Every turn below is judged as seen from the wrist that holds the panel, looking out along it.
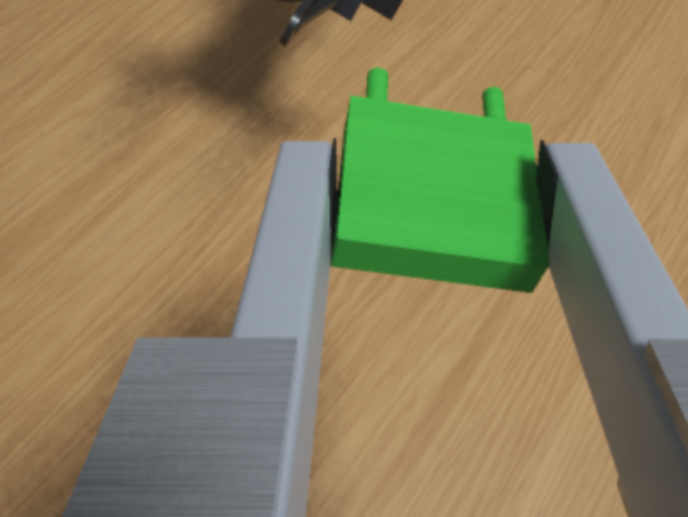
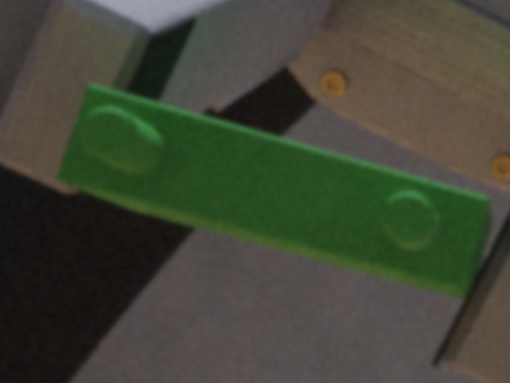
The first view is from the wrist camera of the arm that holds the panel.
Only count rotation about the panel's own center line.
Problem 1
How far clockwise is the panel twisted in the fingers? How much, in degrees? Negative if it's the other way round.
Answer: 10
